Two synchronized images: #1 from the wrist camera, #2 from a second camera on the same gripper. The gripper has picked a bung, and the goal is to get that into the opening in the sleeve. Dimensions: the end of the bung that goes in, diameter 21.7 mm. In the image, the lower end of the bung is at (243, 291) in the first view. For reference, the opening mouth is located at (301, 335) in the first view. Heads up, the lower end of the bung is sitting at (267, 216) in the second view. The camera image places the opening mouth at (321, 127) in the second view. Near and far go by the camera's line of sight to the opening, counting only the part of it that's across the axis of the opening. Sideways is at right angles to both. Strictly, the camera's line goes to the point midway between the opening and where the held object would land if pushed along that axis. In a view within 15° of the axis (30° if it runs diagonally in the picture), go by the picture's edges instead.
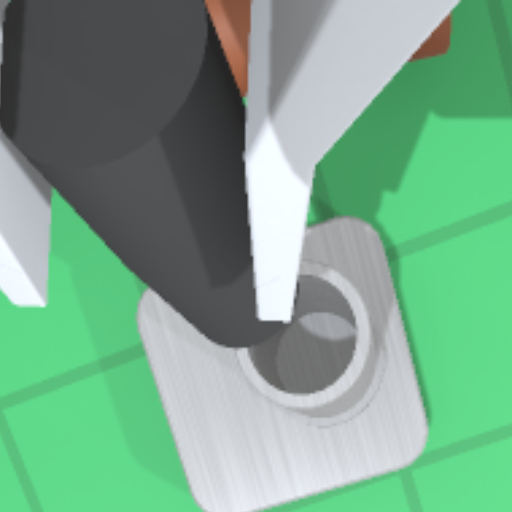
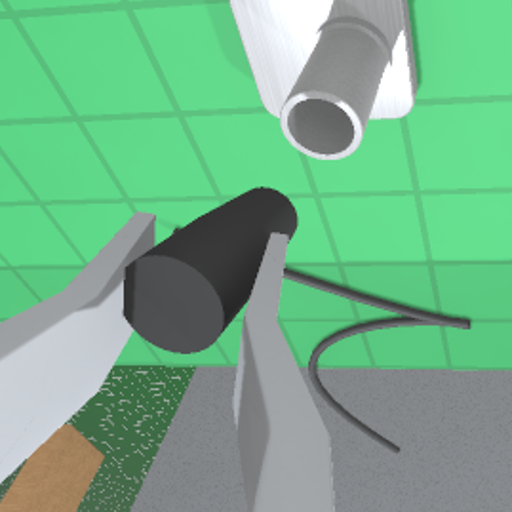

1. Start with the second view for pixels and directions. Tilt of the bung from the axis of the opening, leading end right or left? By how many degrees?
Right, 13°
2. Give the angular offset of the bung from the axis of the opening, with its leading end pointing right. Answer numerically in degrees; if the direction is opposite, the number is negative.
13
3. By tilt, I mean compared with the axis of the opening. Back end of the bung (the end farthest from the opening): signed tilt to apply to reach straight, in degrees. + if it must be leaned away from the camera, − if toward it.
15°
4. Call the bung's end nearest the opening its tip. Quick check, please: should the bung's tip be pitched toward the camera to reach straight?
Yes
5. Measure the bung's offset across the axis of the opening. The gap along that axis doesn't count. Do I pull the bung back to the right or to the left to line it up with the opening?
right
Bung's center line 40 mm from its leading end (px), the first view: (116, 88)
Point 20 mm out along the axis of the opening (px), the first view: (288, 319)
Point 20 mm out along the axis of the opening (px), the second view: (304, 165)
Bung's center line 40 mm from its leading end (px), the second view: (183, 293)
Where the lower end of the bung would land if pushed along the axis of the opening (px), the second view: (310, 124)
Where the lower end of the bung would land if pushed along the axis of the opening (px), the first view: (282, 333)
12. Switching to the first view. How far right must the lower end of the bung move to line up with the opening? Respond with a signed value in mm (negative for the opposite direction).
4
